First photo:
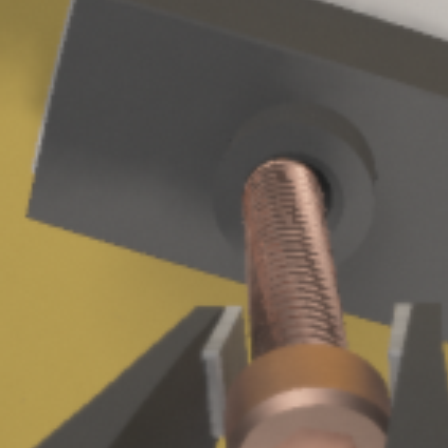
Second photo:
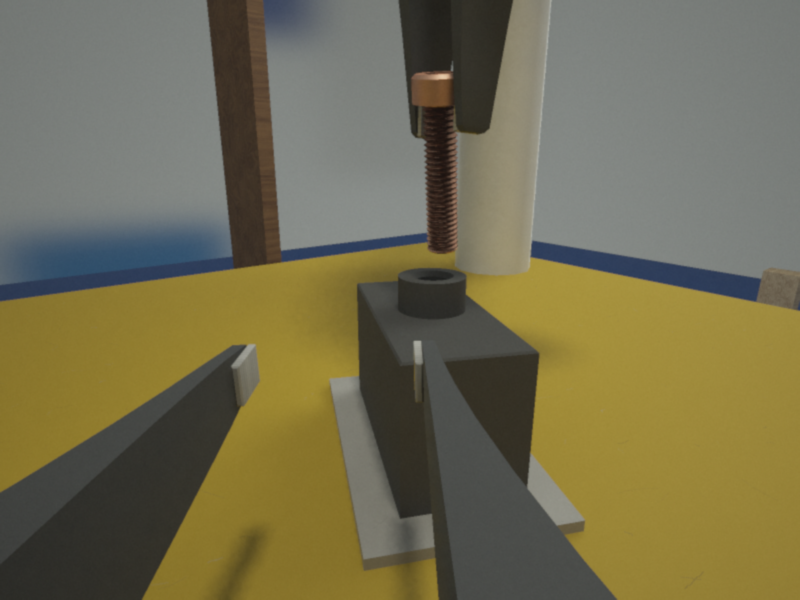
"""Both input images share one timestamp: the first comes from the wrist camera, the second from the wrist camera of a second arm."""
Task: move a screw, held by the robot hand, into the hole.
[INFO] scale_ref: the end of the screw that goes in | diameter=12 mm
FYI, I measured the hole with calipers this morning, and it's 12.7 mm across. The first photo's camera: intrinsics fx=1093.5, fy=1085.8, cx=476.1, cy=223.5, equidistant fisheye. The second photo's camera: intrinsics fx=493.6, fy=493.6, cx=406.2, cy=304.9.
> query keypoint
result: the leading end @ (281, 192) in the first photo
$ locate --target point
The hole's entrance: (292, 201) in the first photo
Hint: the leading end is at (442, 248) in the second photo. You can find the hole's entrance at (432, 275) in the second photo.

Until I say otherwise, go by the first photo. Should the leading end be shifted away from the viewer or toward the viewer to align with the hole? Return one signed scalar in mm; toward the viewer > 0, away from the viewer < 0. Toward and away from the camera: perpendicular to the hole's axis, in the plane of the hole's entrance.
-4.6

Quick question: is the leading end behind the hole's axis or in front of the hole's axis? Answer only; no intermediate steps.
In front

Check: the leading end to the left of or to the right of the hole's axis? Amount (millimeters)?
2.0 mm left

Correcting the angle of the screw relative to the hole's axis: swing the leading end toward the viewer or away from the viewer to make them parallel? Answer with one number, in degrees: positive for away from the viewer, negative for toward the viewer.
6.0

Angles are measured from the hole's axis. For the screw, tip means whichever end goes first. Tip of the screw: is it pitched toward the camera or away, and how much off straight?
Toward, 6.0°

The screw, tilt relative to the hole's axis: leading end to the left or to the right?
Left

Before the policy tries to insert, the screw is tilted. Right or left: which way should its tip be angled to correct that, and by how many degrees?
Right, 10.1 degrees
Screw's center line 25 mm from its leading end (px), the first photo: (291, 280)
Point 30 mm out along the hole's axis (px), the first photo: (273, 275)
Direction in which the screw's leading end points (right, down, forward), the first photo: [-0.20, -0.49, 0.85]
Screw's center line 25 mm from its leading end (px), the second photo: (441, 183)
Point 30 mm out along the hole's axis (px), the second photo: (433, 195)
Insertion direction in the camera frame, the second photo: [-0.01, 0.96, 0.30]
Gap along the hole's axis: 9.9 mm
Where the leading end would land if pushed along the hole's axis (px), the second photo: (441, 273)
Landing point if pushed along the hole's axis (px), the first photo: (287, 172)

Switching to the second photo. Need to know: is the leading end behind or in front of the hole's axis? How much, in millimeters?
3.3 mm behind

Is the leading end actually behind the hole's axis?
Yes
